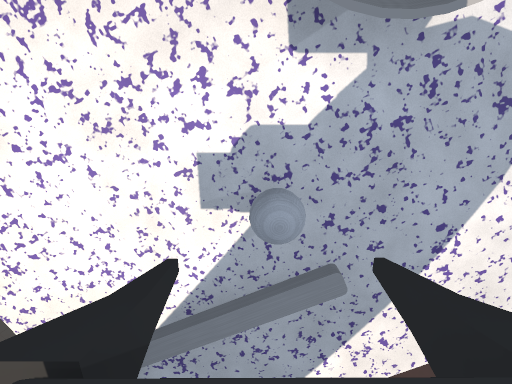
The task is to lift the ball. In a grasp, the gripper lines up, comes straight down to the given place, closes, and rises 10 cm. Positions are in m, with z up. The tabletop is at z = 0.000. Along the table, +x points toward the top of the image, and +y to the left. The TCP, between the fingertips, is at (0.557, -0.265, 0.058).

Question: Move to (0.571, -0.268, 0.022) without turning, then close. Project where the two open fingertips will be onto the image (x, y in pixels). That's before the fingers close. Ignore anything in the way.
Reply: (198, 212) and (353, 212)

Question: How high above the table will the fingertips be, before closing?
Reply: 0.022 m

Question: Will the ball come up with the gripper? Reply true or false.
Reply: true

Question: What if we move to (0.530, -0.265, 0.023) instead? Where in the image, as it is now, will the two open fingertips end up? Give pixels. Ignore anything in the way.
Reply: (198, 268) and (343, 268)

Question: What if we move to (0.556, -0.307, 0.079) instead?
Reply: (260, 294) and (495, 293)

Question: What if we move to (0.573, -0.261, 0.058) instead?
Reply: (166, 236) and (369, 235)

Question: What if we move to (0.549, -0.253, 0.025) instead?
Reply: (177, 245) and (329, 245)

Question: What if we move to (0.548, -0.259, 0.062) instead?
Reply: (165, 285) and (363, 284)

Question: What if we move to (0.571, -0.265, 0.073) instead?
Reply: (163, 255) and (395, 254)

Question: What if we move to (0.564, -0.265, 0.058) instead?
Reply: (177, 252) and (375, 251)

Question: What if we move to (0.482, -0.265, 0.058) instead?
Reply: (189, 373) and (356, 372)
